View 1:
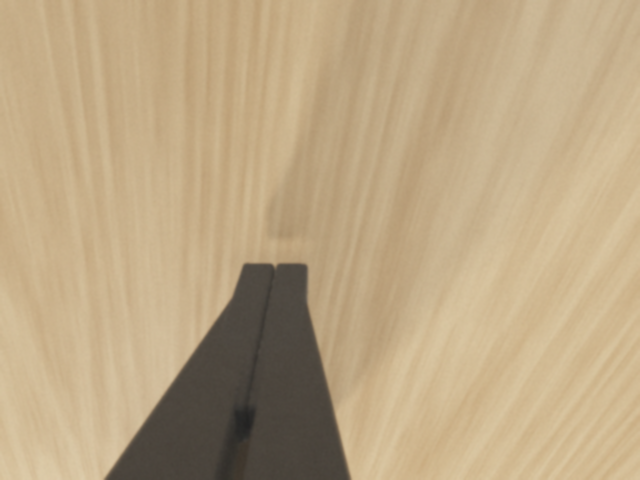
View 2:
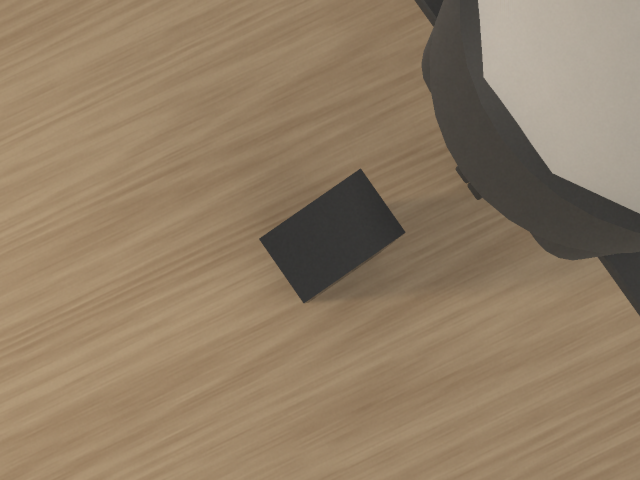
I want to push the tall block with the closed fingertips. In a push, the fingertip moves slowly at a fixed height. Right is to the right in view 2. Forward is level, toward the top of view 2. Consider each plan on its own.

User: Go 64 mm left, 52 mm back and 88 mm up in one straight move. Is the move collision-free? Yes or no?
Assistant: No

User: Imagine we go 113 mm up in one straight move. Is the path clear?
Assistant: Yes
